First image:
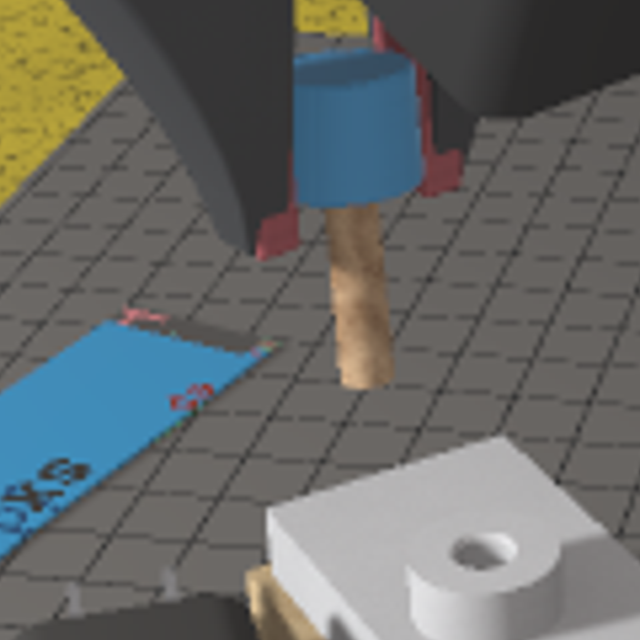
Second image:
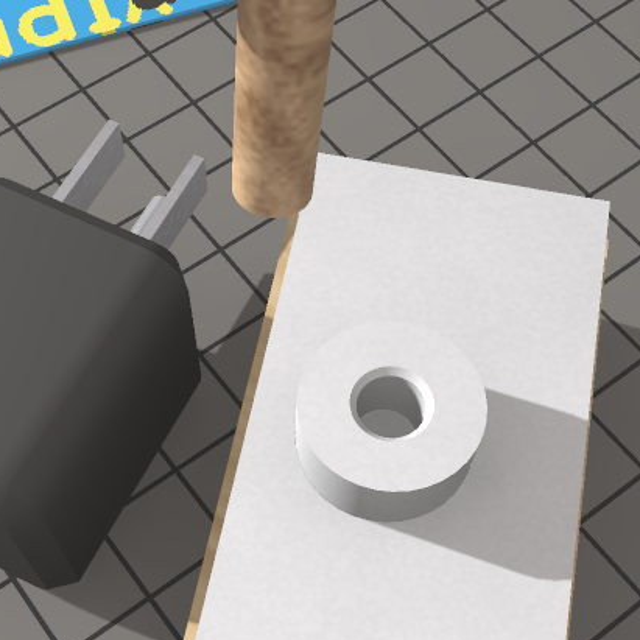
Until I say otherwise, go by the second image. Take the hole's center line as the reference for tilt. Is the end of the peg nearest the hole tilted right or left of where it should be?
left
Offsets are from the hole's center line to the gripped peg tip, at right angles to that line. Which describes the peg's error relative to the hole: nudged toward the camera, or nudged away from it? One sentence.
It's nudged away from the camera.
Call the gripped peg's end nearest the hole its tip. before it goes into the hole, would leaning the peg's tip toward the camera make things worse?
yes
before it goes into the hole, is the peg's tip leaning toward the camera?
yes
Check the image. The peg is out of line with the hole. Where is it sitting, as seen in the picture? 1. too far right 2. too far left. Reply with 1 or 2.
2
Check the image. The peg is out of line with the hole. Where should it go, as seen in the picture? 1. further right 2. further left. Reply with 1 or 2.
1
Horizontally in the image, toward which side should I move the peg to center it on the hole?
The right.
